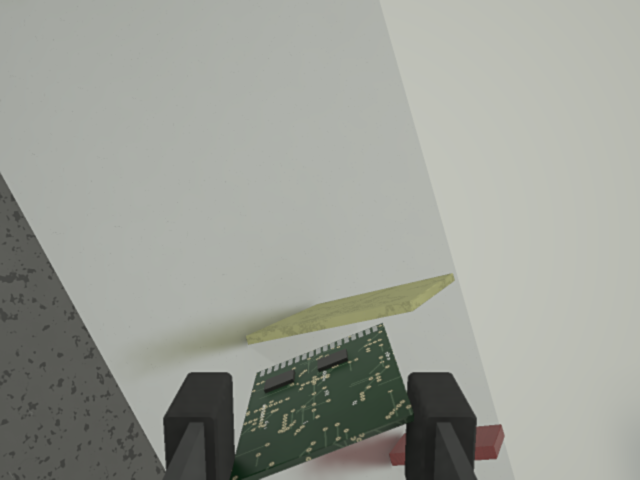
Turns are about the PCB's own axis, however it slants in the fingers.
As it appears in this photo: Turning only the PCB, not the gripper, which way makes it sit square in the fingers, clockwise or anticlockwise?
Clockwise
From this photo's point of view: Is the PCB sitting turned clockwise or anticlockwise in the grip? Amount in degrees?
23° anticlockwise
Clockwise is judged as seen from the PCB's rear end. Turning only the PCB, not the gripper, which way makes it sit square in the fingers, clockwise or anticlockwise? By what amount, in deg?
23° clockwise
